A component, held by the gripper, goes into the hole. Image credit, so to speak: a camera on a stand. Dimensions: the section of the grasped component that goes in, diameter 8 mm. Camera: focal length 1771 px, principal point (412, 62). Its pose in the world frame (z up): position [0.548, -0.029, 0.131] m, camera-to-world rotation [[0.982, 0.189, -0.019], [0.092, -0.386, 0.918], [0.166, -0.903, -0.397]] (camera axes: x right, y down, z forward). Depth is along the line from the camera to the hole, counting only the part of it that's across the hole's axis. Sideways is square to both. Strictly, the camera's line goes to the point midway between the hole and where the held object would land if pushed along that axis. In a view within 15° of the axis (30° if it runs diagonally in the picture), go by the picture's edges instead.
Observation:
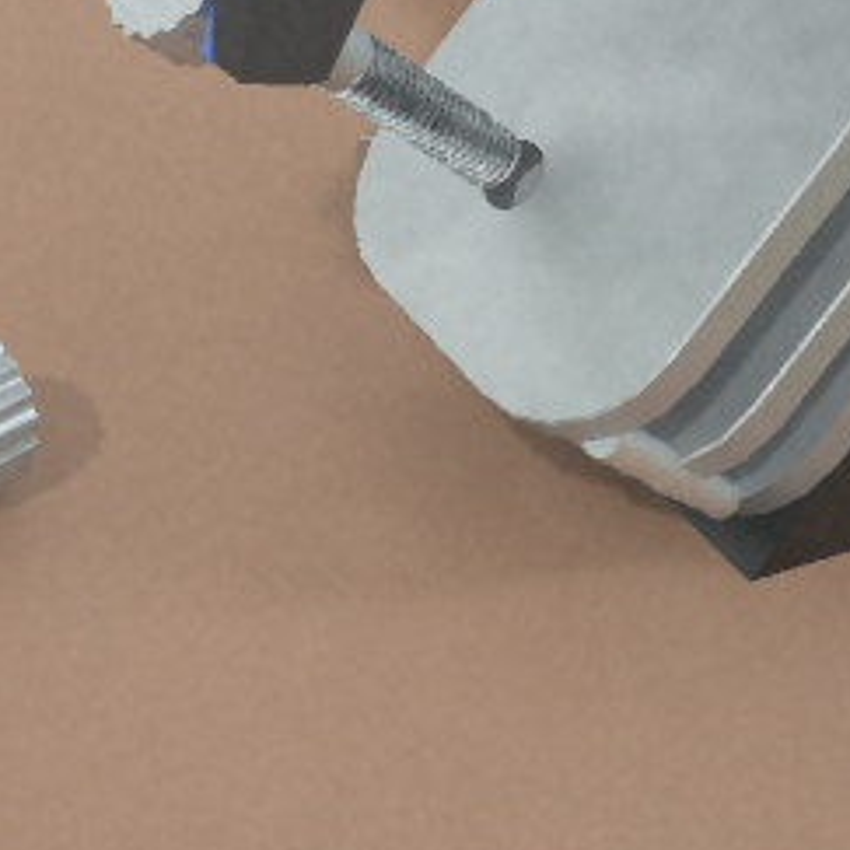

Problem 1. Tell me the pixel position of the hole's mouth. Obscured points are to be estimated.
(513, 174)

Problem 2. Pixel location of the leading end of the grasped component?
(493, 158)

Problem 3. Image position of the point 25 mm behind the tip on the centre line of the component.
(354, 66)

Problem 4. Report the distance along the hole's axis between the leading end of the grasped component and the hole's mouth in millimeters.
4 mm

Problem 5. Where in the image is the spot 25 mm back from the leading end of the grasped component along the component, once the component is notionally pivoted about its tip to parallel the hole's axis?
(355, 65)

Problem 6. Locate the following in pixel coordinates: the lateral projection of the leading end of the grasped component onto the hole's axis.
(492, 160)

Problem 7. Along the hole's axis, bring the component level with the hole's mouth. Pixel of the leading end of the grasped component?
(514, 172)

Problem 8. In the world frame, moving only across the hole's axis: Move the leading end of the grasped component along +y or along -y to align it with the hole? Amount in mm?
0 mm

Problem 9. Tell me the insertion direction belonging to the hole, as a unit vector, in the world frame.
[0.68, 0.49, -0.55]

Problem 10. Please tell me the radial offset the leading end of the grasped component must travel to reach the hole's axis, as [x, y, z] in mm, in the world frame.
[-0.1, -0.1, -0.3]

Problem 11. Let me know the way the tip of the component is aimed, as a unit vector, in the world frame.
[0.68, 0.50, -0.54]
